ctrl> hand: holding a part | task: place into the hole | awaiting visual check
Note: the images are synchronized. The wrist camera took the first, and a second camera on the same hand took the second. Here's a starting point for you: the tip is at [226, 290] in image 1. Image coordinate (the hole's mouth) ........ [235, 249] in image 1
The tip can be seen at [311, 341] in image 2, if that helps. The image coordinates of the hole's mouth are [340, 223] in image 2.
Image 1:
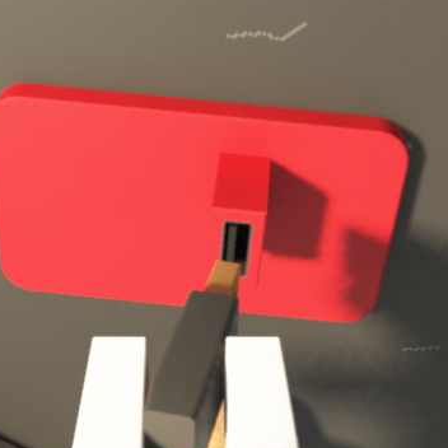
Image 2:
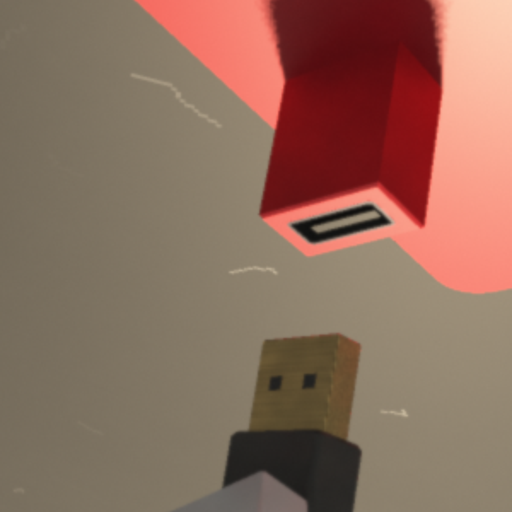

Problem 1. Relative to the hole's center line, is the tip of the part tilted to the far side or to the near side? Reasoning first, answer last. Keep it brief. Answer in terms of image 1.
If it were straight, the part would be seen about 39° from end-on
It's seen about 33° from end-on
Its tail end leans 39 - 33 = 6° to the near side, so its tip points to the far side
=> far side
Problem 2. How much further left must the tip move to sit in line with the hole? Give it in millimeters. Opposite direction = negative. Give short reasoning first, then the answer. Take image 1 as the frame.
Tip at [226, 290], hole at [235, 249]
Gap along the axis ≈ 15.6 mm
Pushed straight in, it lands at [232, 240]
Its miss has a component of 4.1 px left
Scale that way ≈ 5.17 px/mm
Offset = 4.1 / 5.17 = 0.8 mm
=> -0.8
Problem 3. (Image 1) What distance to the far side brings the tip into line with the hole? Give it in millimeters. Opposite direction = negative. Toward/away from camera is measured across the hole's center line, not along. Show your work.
Image 1: tip at [226, 290], hole at [235, 249]
Image 2: tip at [311, 341], hole at [340, 223]
Let g be the gap along the axis, d the offset away from image 1's camera, and s the offset to the right in image 1
s ≈ -0.8 mm
In image 1 it looks 7.4 mm out along the axis: 0.59 g + 0.81 d = 7.4
In image 2 it looks 14.3 mm out along the axis: 0.85 g - 0.33 d - 0.4 s = 14.3
Solving: g = 15.6 mm, d = -2.2 mm
=> +2.2
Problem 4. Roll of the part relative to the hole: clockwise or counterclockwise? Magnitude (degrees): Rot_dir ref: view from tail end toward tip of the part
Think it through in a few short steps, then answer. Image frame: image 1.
Across its tip, its midline runs from [214, 288] to [239, 291]
Matched to the hole, that would run from [214, 287] to [239, 292]
So it's rolled about 2° counterclockwise
=> counterclockwise, 2 degrees
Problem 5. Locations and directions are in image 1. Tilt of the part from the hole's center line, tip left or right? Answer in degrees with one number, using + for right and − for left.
+8
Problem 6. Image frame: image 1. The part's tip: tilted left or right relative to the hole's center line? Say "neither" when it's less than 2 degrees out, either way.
right
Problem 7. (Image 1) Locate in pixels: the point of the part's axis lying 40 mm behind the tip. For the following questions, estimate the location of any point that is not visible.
[172, 434]
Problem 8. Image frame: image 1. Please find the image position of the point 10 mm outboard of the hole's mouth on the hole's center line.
[232, 280]
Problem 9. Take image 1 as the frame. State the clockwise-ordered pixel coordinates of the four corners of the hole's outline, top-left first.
[225, 221], [250, 224], [245, 275], [220, 273]
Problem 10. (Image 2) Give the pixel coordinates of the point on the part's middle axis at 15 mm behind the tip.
[292, 463]
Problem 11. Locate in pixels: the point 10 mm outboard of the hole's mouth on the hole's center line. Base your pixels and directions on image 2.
[328, 294]
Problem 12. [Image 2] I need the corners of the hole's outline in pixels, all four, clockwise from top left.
[289, 224], [371, 202], [393, 223], [311, 243]
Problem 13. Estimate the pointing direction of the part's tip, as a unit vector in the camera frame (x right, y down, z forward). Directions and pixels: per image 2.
[0.15, -0.97, 0.21]
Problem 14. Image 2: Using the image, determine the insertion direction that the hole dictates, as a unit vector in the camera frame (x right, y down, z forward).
[0.15, -0.92, 0.38]
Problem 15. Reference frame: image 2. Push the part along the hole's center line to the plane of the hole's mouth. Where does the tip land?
[330, 230]
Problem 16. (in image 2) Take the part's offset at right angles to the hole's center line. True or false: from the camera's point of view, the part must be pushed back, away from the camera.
False
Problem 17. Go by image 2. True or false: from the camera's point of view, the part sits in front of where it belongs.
False
